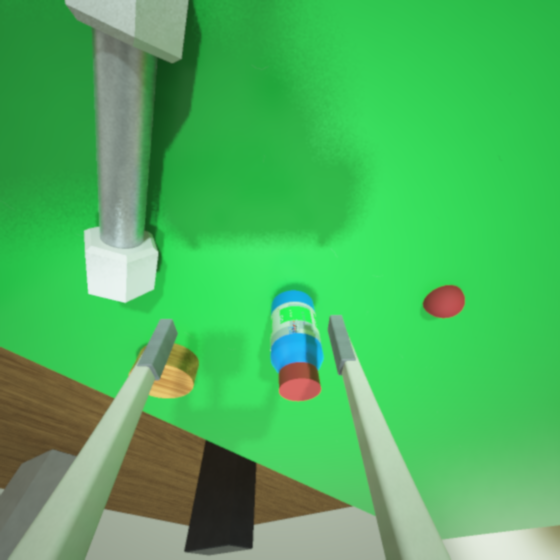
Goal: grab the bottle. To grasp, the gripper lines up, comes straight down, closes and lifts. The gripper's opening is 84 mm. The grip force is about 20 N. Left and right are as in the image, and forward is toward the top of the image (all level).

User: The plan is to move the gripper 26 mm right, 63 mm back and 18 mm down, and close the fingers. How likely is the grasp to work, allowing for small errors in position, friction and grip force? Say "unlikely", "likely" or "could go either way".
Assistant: could go either way
